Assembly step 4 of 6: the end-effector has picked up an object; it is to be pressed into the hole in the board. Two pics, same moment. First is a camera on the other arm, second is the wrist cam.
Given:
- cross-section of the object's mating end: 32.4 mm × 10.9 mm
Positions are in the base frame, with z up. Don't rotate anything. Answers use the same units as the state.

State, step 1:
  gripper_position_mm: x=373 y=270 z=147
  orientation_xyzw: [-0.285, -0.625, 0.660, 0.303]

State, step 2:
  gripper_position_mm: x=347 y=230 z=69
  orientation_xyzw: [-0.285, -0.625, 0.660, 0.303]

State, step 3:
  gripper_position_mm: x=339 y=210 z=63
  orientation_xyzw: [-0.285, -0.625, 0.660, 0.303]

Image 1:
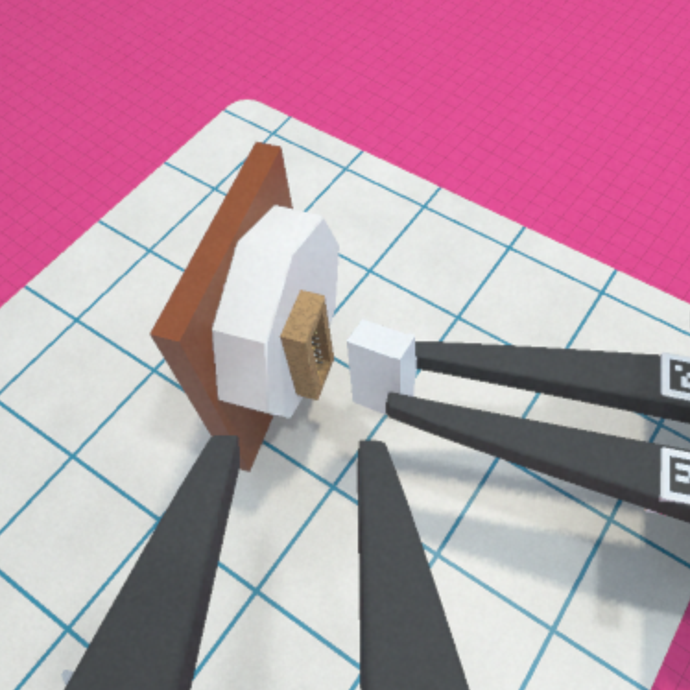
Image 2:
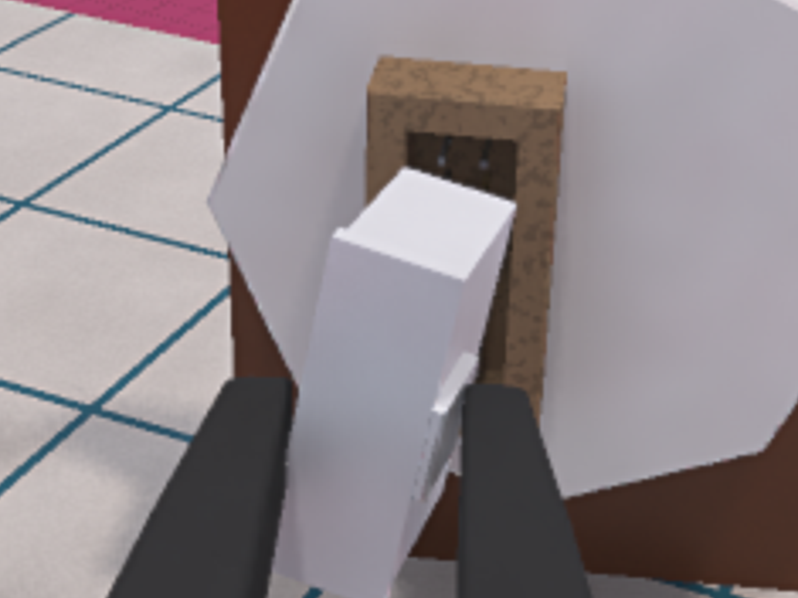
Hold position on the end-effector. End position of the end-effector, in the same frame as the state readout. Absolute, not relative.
x=339 y=210 z=63
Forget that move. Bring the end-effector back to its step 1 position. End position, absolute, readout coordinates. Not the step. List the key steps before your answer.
Now at x=339 y=210 z=63
Move by x=34 y=60 z=84
x: 339 + 34 = 373
y: 210 + 60 = 270
z: 63 + 84 = 147
Final answer: x=373 y=270 z=147
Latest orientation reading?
[-0.285, -0.625, 0.660, 0.303]
